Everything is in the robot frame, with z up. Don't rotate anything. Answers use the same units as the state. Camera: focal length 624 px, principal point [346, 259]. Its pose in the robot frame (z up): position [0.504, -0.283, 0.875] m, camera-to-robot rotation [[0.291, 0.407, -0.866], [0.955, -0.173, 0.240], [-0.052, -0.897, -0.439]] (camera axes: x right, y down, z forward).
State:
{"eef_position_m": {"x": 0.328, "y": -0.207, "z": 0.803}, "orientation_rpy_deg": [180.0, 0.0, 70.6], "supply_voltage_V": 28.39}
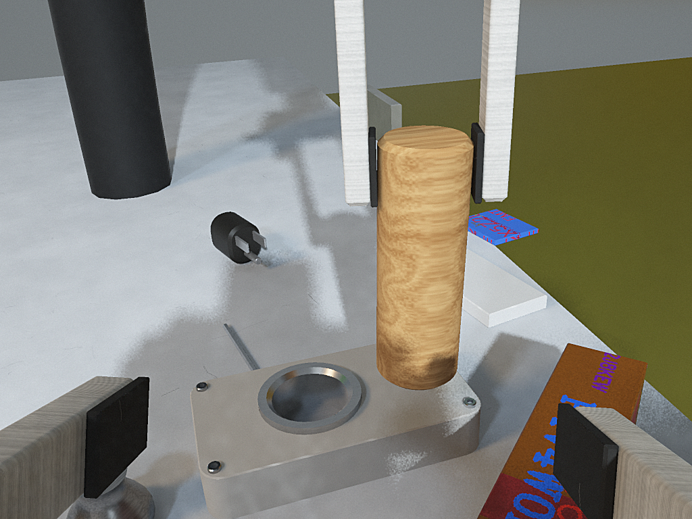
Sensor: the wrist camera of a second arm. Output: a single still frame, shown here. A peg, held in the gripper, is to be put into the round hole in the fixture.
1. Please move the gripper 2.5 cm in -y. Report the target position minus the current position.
{"x": 0.000, "y": -0.025, "z": 0.000}
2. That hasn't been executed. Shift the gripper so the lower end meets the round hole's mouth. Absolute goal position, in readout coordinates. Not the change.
{"x": 0.304, "y": -0.244, "z": 0.784}
